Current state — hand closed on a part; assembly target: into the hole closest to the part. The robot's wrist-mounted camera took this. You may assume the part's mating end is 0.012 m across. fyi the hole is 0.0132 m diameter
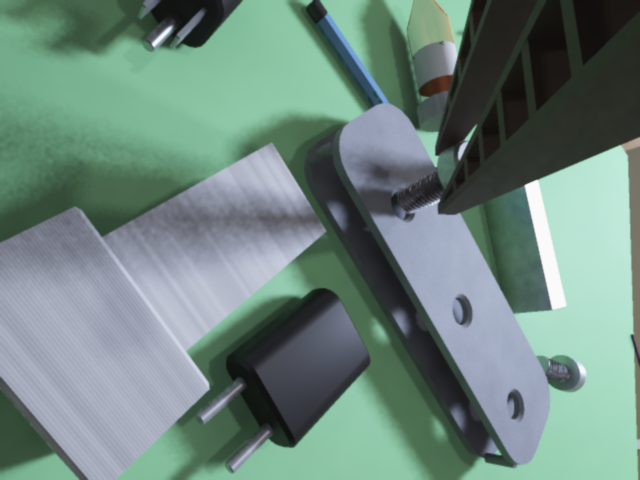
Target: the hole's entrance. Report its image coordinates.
(403, 205)

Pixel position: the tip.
(406, 201)

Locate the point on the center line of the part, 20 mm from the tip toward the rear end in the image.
(441, 184)

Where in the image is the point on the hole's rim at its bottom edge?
(408, 218)

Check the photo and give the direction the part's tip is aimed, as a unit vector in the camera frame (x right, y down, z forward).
[-0.54, 0.27, 0.80]

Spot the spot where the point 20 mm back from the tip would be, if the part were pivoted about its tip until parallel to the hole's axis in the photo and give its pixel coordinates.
(444, 188)

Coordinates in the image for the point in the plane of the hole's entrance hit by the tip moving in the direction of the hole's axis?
(400, 203)

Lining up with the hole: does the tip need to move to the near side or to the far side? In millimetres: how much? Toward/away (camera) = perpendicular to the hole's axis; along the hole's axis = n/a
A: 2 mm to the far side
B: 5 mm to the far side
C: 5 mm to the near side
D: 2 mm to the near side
A

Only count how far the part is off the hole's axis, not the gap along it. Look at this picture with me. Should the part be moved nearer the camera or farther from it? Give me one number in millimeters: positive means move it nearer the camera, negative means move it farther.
-2 mm

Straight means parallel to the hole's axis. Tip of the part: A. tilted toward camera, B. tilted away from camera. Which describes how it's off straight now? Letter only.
B

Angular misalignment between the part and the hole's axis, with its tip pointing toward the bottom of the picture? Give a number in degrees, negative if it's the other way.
5.0

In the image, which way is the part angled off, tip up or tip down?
Tip down

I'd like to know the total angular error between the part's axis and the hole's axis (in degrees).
6.1 degrees
